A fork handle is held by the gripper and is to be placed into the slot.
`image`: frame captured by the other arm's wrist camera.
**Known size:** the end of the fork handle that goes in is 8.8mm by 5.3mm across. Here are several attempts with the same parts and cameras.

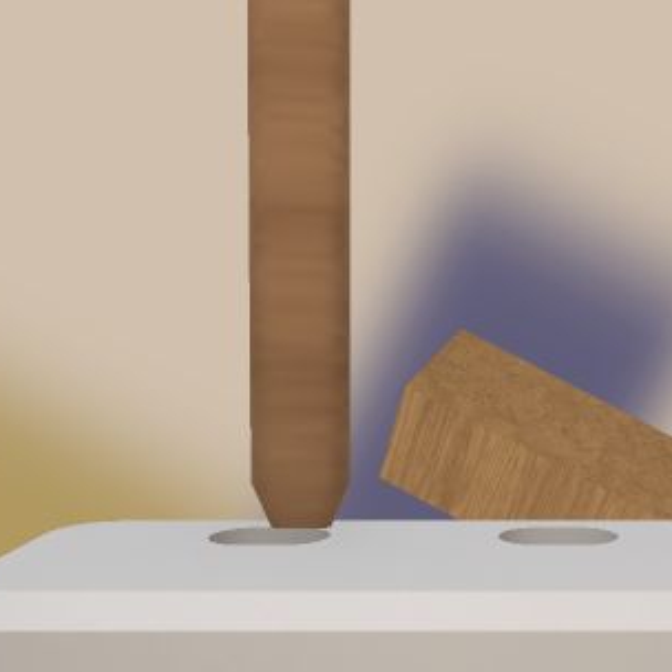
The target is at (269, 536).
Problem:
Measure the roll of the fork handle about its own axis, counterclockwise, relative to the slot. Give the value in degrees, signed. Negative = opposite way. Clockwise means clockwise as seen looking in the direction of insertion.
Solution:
8
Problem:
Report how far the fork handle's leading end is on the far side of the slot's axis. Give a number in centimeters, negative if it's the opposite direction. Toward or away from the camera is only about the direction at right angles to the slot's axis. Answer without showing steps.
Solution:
0.13
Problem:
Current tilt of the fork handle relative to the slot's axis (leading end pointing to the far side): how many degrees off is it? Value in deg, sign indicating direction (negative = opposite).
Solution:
-8
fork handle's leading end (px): (301, 527)
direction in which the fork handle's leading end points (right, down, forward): [-0.01, 1.00, 0.07]

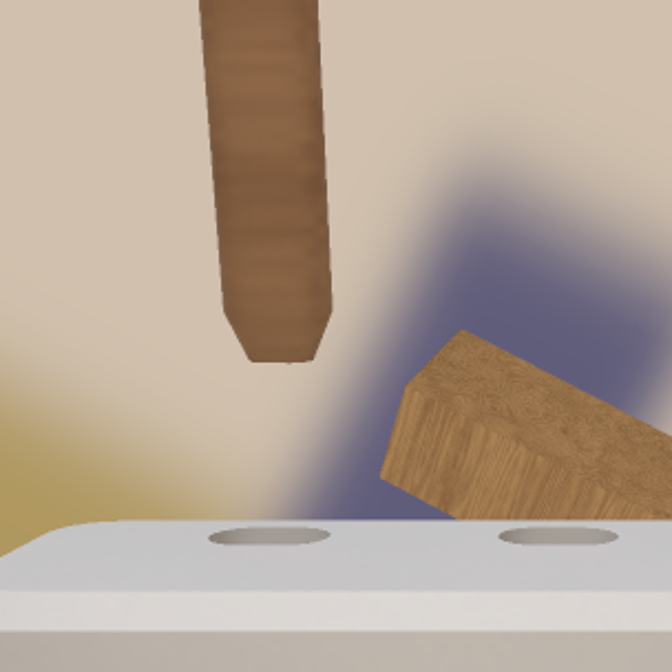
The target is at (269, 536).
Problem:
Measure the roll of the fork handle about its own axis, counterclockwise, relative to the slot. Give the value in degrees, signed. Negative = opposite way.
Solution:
0
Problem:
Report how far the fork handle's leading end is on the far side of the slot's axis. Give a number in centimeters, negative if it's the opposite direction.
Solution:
-0.41
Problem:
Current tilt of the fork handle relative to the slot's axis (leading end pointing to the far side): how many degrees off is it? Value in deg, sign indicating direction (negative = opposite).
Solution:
6
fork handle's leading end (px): (281, 359)
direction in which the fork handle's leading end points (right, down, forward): [0.00, 0.95, 0.32]

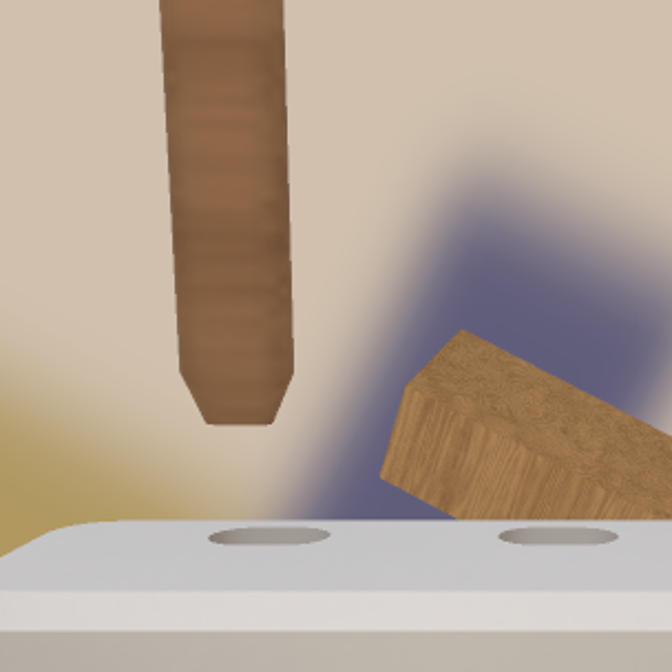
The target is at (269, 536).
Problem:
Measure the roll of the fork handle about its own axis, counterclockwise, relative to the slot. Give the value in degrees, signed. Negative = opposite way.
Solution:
1
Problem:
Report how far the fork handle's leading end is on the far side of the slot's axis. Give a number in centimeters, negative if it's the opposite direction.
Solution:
-0.81
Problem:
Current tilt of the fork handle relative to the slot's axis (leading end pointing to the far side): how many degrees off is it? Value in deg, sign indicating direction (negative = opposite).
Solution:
3
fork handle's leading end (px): (239, 422)
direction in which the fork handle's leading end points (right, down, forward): [-0.02, 0.97, 0.26]

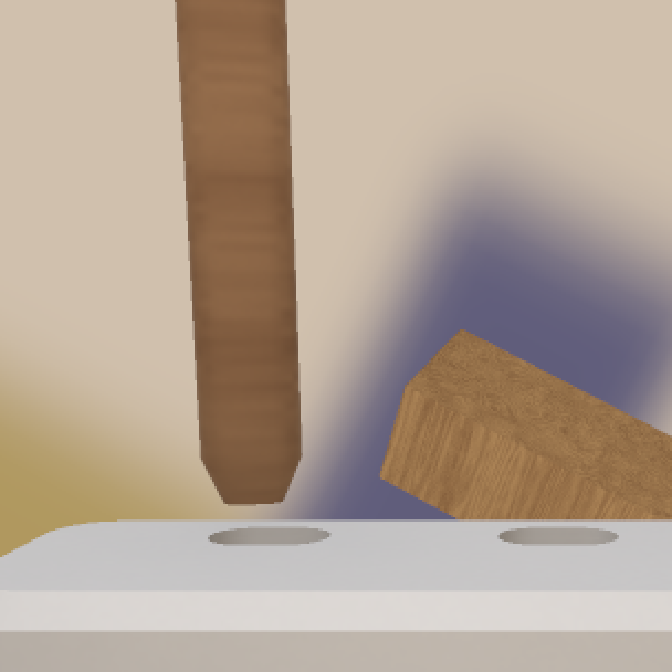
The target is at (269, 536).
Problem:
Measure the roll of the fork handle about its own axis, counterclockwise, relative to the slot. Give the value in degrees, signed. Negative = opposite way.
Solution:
16
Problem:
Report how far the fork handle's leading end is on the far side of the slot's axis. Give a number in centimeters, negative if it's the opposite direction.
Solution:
0.23
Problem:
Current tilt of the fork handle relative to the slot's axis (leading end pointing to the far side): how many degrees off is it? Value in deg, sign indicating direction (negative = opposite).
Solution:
0
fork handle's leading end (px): (254, 501)
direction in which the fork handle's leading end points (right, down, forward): [-0.01, 0.98, 0.22]

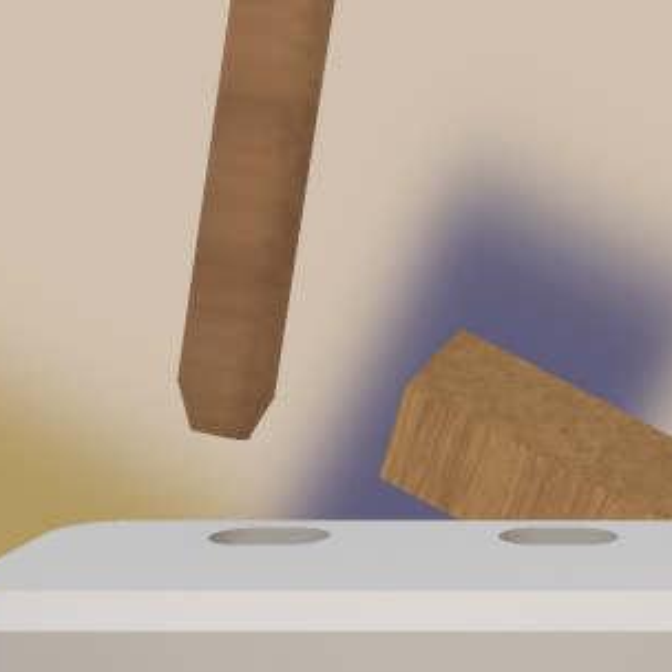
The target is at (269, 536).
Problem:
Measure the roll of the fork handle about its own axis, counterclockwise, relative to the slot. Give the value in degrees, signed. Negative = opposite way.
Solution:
-21
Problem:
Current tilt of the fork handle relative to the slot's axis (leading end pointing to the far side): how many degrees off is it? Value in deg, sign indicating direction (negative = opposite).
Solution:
-2
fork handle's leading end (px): (219, 434)
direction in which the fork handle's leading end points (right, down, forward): [-0.18, 0.97, 0.14]

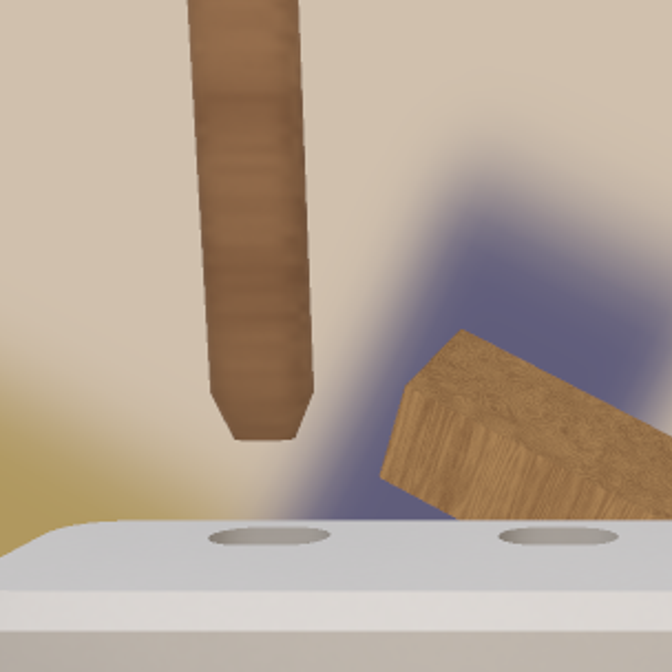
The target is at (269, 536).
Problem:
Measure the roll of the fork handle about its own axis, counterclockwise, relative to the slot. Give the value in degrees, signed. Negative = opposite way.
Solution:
0
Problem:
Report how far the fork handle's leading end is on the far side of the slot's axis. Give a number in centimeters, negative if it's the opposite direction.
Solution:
0.00
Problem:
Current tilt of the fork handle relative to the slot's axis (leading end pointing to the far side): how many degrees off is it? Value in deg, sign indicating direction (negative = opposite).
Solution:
0
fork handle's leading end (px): (264, 438)
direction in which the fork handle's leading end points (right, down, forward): [0.00, 0.98, 0.22]

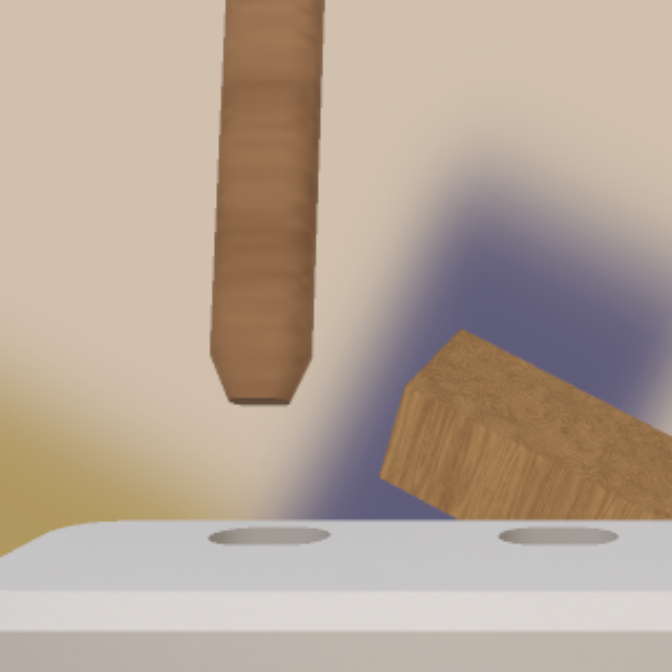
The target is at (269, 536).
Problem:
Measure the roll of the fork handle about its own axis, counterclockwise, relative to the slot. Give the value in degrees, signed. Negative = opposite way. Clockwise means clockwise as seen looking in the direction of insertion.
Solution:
-4
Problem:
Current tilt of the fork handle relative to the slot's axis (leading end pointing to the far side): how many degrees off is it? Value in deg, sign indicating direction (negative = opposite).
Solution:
-18
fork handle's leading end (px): (259, 401)
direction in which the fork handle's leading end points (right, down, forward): [-0.01, 0.99, -0.11]

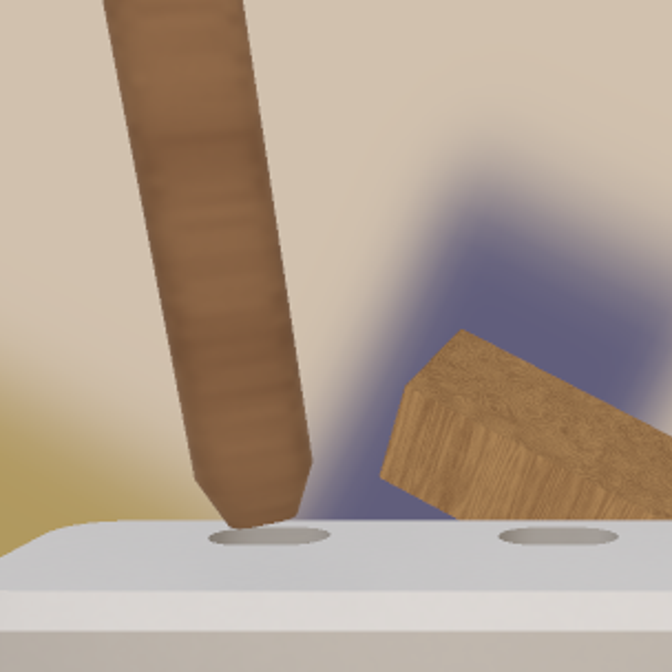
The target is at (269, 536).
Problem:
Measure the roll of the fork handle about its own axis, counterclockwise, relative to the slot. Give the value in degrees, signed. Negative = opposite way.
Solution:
21
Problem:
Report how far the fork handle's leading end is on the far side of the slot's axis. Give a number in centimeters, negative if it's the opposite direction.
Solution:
-1.34
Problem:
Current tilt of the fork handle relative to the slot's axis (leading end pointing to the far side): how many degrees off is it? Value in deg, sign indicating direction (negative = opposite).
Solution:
7
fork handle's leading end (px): (262, 518)
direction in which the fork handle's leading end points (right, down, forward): [0.08, 0.93, 0.36]
